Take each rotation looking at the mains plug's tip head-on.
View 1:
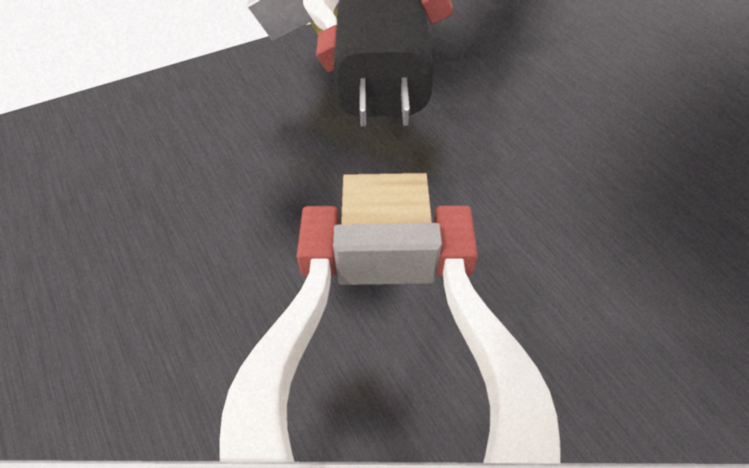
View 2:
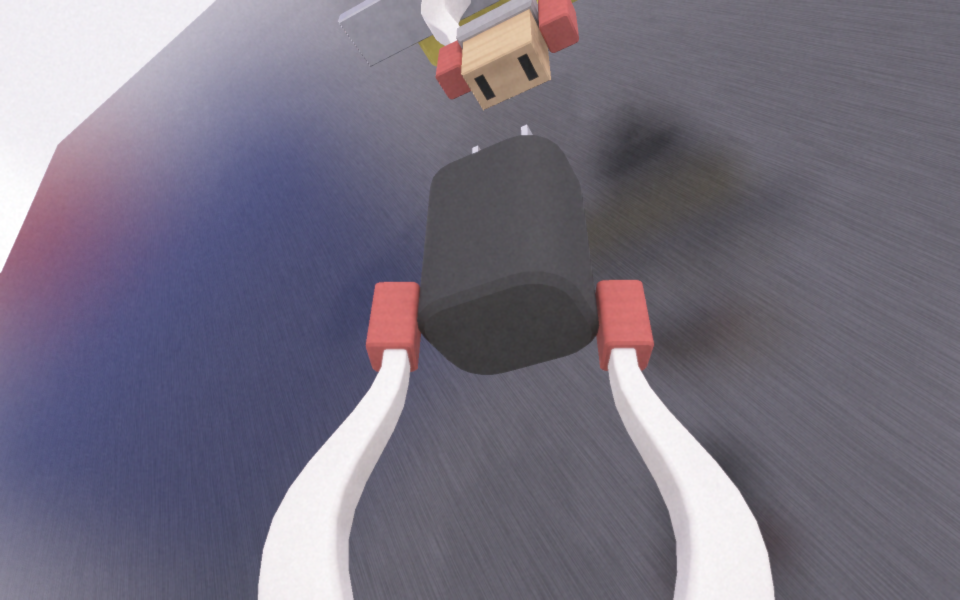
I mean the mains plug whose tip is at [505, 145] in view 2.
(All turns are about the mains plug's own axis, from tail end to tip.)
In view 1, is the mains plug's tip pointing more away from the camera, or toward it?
toward

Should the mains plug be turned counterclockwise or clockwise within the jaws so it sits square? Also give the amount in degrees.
26° counterclockwise
